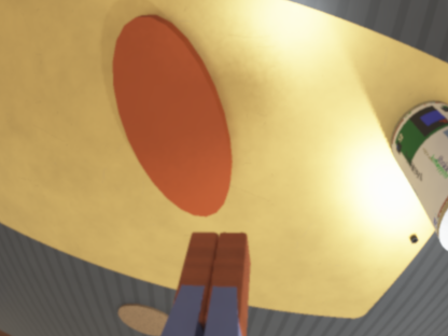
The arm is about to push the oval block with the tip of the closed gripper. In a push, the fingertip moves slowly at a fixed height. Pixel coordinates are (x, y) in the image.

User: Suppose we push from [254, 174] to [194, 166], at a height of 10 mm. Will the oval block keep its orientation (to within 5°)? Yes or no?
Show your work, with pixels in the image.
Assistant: In the image, it goes mostly left.
The center of mass is at [174, 126].
The push's line passes below the center of mass.
Pushing left, below the center of mass, turns it clockwise.
Answer: No
